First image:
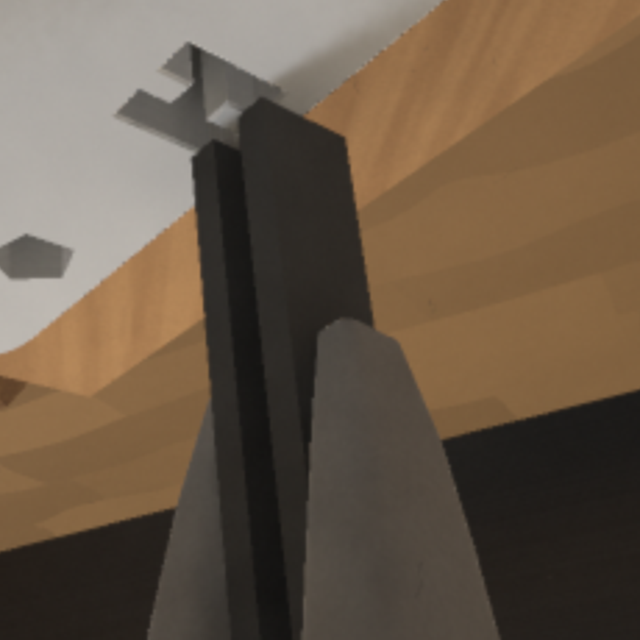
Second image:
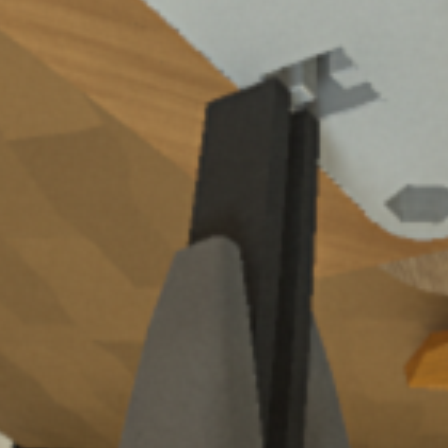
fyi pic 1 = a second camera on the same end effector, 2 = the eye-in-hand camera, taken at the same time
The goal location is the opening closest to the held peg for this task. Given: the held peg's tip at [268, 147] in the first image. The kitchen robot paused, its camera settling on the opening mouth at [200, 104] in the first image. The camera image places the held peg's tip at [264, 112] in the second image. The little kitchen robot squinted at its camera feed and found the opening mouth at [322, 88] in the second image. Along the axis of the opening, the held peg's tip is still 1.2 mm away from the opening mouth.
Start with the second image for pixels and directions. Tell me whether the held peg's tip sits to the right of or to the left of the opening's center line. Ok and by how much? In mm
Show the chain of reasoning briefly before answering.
Tip at [264, 112], opening at [322, 88]
Gap along the axis ≈ 1.2 mm
Pushed straight in, it lands at [264, 106]
Its miss has a component of 56.9 px to the left
Scale that way ≈ 6.21 px/mm
Offset = 56.9 / 6.21 = 9.2 mm
Answer: Left, 9.2 mm

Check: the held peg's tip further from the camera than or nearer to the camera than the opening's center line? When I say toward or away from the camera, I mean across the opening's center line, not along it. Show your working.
The second image: tip at [264, 112], opening at [322, 88]
The first image: tip at [268, 147], opening at [200, 104]
Let g be the gap along the axis, d the offset away from the second image's camera, and s the offset to the right in the second image
s ≈ -9.2 mm
In the second image it looks 4.3 mm out along the axis: 0.77 g + 0.64 d + 0.03 s = 4.3
In the first image it looks 7.8 mm across the axis (right is positive): 0.97 d - 0.26 s = 7.8
Solving: g = 1.3 mm, d = 5.6 mm
Answer: Further
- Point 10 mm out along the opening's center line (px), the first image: [206, 175]
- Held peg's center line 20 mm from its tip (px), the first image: [284, 289]
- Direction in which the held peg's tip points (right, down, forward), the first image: [-0.09, -0.92, 0.39]
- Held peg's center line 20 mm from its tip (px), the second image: [255, 215]
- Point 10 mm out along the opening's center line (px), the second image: [320, 138]
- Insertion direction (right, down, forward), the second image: [0.10, -0.91, 0.39]
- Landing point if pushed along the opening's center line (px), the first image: [267, 139]
